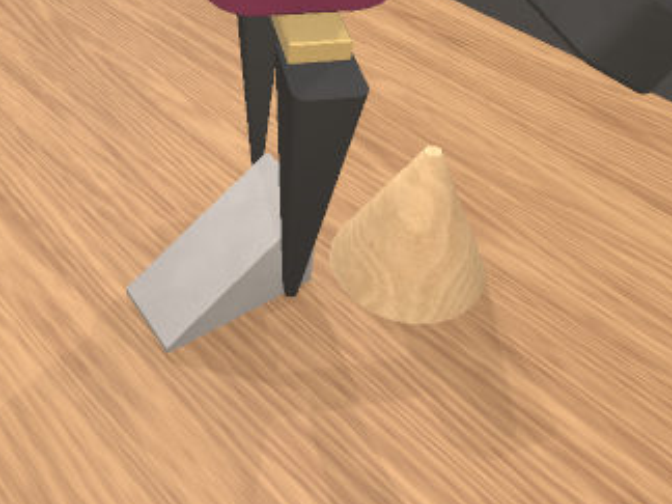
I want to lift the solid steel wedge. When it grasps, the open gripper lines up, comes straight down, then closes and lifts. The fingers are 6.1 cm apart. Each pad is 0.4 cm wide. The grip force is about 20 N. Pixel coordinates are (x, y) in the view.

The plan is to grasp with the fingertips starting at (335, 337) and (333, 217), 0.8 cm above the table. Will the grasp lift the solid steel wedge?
No.
